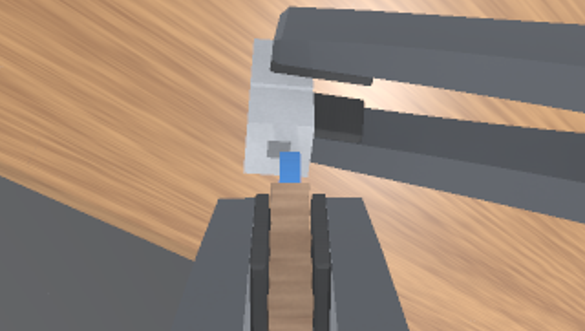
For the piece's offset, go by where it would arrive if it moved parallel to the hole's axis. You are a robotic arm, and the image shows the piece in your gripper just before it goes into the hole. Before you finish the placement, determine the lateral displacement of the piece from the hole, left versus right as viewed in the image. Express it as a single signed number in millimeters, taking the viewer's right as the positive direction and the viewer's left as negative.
+2.2 mm
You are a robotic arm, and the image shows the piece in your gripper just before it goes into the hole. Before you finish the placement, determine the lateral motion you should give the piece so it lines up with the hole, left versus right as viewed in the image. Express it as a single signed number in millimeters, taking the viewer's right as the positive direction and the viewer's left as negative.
-2.2 mm
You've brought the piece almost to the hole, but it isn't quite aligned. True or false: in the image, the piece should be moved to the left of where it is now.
True
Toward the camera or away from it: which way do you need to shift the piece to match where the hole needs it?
Toward
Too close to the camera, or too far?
Too far.
